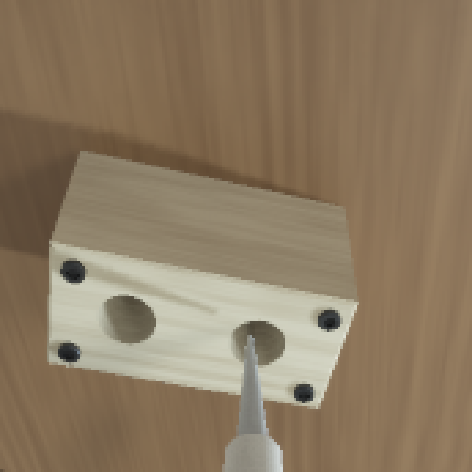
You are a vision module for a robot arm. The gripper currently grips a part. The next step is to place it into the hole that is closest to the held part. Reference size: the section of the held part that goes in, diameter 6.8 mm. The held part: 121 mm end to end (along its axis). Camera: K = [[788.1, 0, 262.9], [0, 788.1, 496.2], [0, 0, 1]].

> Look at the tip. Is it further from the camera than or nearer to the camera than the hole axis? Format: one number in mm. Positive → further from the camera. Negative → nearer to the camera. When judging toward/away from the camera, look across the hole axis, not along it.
-6.7
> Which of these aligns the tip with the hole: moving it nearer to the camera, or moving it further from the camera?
further
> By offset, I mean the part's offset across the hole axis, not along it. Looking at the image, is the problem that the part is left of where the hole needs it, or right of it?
It's left of it.
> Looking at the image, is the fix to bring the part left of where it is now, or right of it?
The fix is to bring it right.
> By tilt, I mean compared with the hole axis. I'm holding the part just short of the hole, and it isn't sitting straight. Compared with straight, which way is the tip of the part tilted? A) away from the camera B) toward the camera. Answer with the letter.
A
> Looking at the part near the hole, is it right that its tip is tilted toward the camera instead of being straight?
No
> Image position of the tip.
(250, 337)
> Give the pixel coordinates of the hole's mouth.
(257, 343)
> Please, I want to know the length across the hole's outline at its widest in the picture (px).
57 px
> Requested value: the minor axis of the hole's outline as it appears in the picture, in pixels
46 px
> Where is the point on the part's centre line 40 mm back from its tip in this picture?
(252, 444)
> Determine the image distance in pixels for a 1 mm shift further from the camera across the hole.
3.3
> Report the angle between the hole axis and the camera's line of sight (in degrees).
37.4°
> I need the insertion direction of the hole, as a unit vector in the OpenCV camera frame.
[0.00, -0.75, 0.66]
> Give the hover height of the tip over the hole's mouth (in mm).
6.3 mm
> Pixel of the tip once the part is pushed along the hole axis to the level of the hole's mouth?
(250, 321)
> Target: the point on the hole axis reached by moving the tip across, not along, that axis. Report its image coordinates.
(257, 360)
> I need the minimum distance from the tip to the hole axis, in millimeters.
6.9 mm
